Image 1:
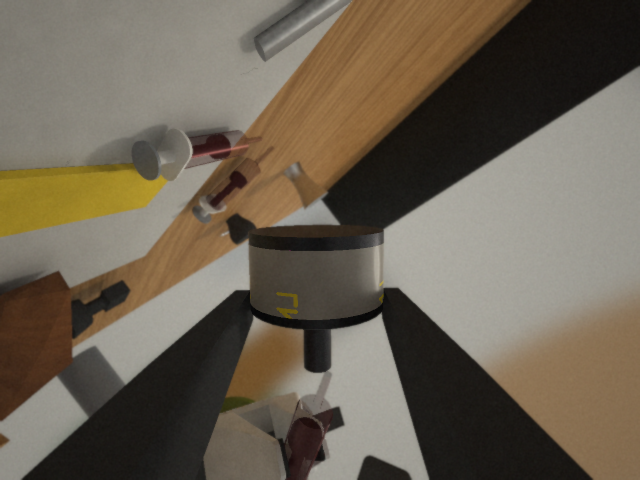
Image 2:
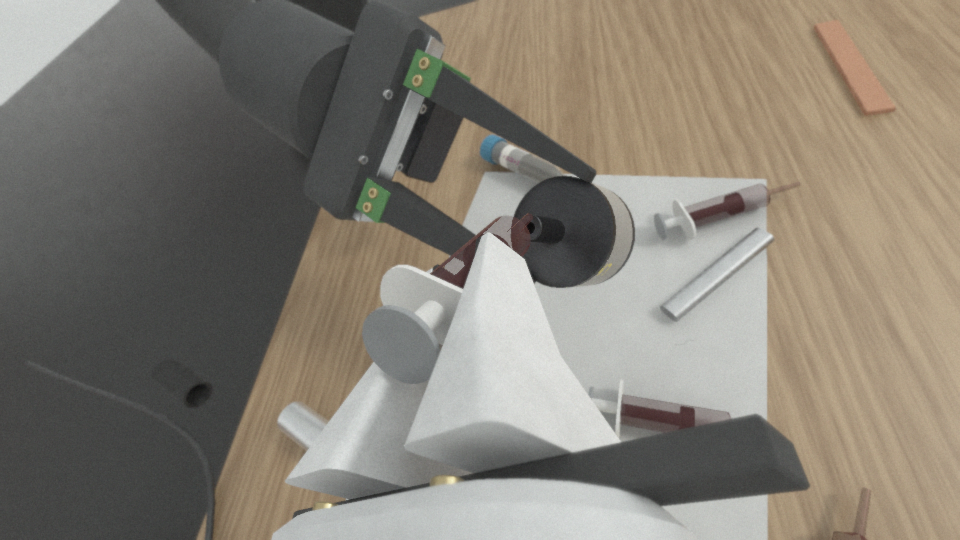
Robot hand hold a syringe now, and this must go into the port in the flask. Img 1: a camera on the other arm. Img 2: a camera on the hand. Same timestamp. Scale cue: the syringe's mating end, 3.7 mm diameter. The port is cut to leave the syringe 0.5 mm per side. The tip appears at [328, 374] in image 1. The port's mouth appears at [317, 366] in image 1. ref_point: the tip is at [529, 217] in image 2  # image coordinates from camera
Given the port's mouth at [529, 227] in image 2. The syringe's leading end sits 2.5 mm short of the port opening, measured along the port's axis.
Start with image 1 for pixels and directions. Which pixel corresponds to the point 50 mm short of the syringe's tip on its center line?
[299, 450]

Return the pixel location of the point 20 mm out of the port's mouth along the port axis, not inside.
[318, 416]

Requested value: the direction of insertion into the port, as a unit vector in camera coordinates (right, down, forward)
[-0.01, -0.99, -0.12]

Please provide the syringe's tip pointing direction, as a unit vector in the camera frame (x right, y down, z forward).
[0.24, -0.85, -0.46]

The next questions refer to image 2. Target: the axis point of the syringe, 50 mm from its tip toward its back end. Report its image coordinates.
[473, 272]

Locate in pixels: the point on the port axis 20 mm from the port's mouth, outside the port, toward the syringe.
[499, 223]

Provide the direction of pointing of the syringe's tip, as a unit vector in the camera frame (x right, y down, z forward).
[0.41, -0.40, 0.82]

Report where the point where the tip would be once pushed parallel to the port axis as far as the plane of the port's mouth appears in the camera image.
[532, 217]

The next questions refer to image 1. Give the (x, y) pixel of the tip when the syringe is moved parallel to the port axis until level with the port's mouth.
[328, 367]

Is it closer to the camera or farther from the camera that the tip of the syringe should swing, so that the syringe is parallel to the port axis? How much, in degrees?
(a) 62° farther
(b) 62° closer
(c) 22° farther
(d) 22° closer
c

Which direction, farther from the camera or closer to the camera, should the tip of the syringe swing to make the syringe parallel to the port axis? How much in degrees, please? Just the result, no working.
Farther, 22°

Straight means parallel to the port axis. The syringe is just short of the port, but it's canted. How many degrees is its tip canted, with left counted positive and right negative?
-14°

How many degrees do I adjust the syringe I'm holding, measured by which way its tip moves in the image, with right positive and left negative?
-14°

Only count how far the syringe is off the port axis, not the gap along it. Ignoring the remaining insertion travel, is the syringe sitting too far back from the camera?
No.

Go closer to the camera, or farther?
Farther.
